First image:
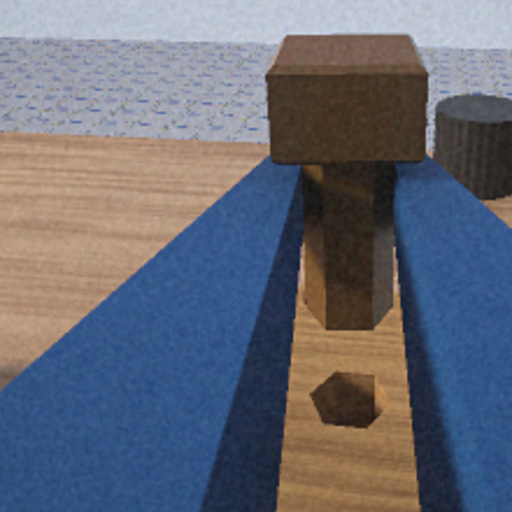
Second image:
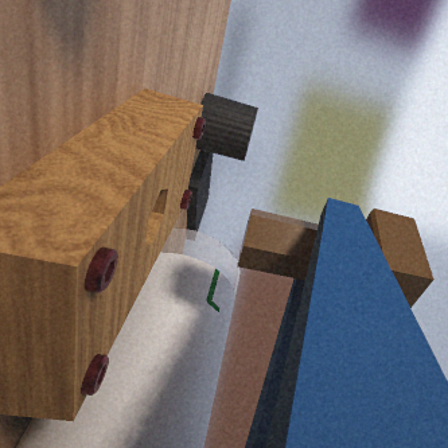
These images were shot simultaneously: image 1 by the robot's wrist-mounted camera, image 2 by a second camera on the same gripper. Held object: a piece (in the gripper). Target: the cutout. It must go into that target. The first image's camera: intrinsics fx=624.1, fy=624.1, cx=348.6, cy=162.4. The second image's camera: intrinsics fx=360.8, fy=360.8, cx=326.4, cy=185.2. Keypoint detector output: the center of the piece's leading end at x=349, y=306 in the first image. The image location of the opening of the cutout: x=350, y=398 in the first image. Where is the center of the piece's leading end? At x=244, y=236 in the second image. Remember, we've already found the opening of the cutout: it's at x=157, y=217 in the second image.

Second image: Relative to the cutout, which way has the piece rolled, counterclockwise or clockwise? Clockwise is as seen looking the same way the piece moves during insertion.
counterclockwise
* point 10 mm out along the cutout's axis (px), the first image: x=349, y=357
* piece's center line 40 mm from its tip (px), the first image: x=347, y=91
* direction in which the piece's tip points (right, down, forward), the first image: [0.01, 0.92, 0.40]
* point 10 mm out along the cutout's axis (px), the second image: x=198, y=226
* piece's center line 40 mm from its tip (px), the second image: x=386, y=267
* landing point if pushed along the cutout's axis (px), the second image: x=156, y=217
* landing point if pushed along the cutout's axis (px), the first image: x=350, y=398
